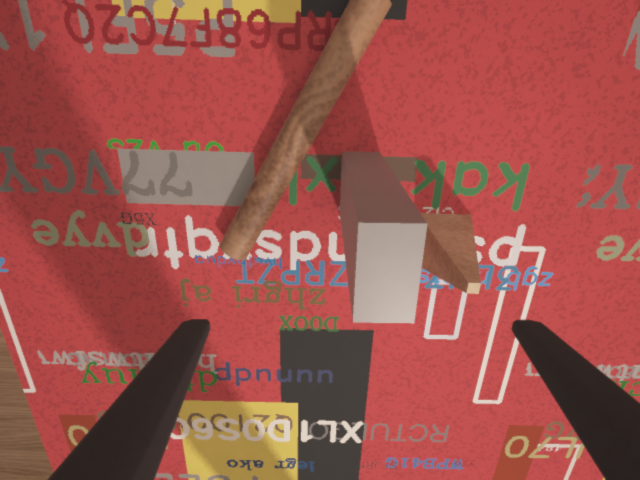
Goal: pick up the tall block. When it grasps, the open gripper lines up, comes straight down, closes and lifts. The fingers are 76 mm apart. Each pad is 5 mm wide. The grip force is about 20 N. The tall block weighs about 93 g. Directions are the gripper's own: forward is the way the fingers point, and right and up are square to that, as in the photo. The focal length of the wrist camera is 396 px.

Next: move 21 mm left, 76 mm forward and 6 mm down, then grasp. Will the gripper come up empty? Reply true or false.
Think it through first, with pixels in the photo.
Open fingertips: (207, 230) and (382, 231)
Their height above the table: 78 mm
Way in: a finger hits the tall block at (398, 270).
Answer: true

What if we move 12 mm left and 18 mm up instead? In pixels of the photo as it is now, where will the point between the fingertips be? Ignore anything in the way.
(313, 262)

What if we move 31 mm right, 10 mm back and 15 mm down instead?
(489, 402)

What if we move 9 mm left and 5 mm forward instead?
(324, 313)

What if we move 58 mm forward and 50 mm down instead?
(344, 338)

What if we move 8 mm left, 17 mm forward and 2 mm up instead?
(328, 284)

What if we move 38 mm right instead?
(511, 325)

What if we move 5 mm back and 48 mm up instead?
(373, 132)

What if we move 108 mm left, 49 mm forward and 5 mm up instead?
(49, 229)
